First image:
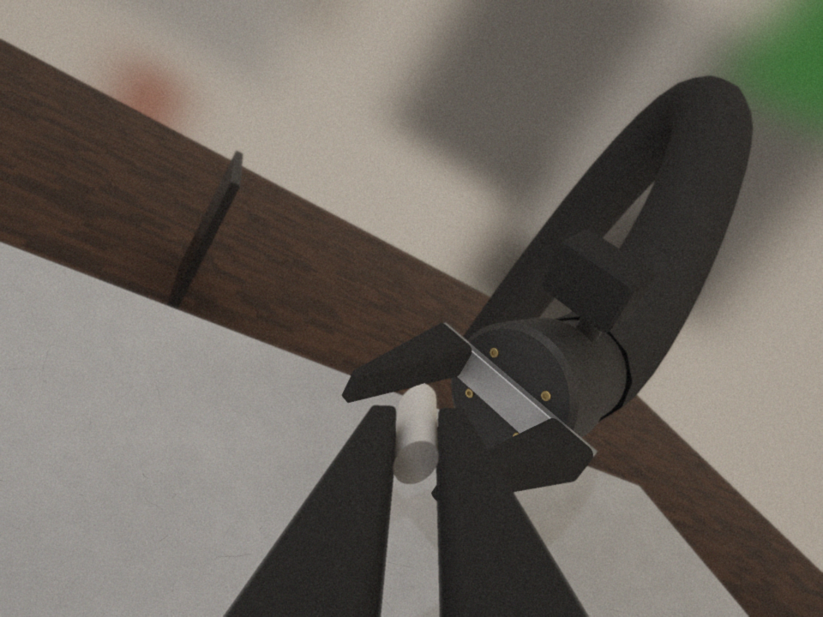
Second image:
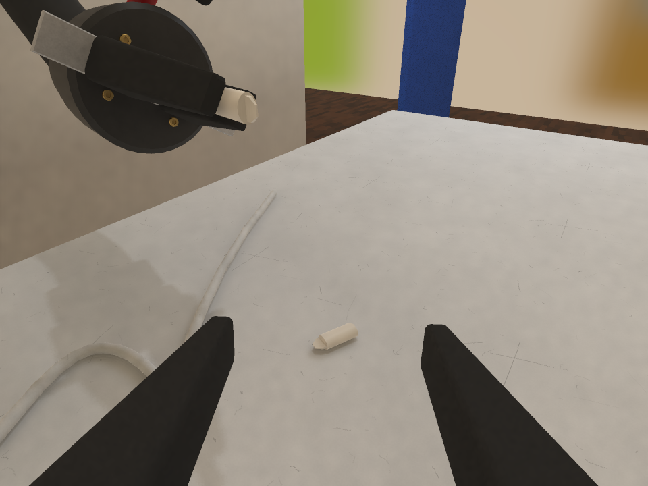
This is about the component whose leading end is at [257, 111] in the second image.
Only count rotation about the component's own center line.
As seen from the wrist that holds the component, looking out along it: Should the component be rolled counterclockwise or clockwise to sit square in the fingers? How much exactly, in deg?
Counterclockwise, 30°
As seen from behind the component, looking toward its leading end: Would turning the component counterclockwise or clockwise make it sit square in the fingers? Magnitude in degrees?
Counterclockwise, 30°
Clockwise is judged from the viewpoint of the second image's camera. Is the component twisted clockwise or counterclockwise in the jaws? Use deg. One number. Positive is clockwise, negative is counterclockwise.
-30
